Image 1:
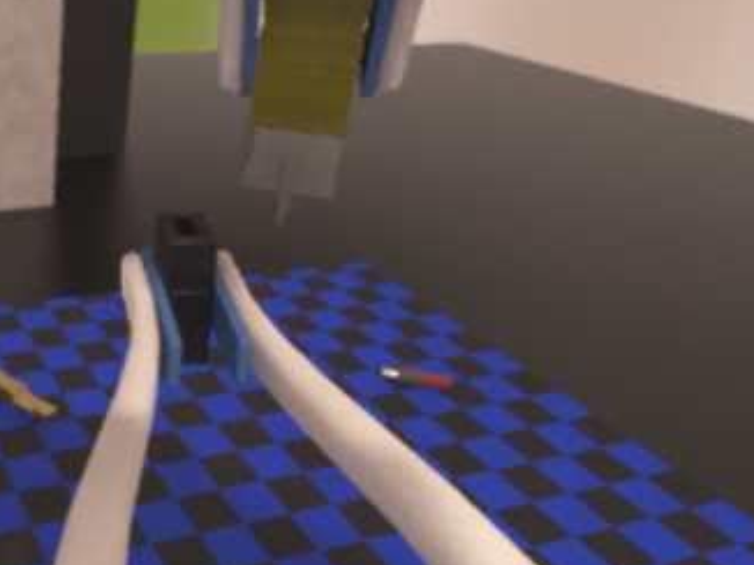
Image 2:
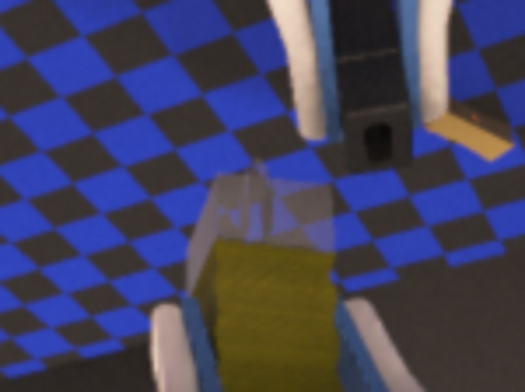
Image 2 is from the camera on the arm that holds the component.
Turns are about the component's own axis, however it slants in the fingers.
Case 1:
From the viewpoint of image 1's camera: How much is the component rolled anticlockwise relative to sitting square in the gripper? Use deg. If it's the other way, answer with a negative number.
-7

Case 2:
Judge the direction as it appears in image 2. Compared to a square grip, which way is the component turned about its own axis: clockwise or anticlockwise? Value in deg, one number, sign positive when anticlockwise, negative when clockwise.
-7
